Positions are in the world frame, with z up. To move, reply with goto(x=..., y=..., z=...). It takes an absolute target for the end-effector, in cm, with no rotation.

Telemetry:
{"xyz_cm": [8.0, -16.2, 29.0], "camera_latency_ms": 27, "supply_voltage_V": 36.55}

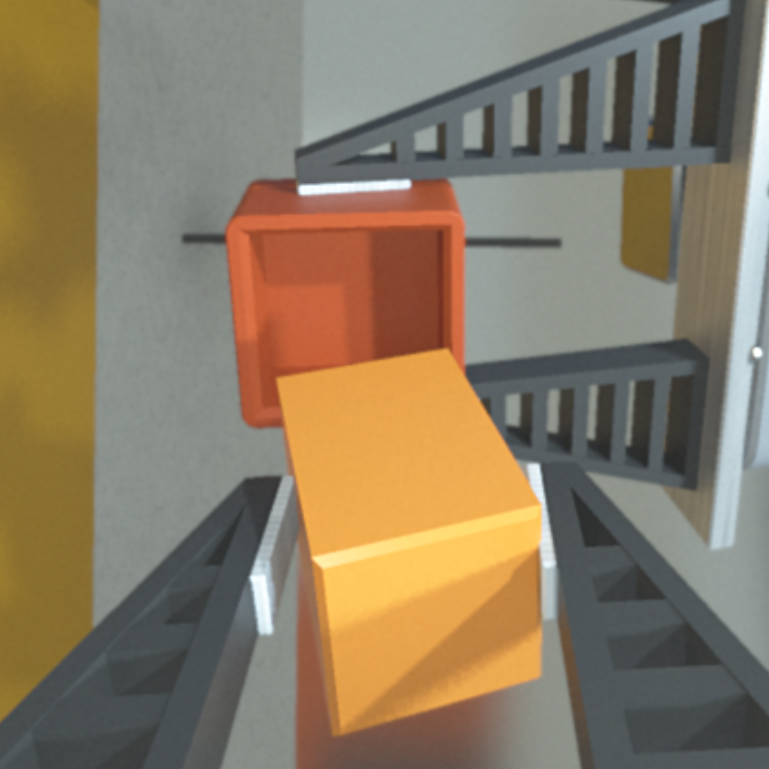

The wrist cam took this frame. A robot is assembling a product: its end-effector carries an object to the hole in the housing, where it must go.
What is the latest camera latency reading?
27 ms
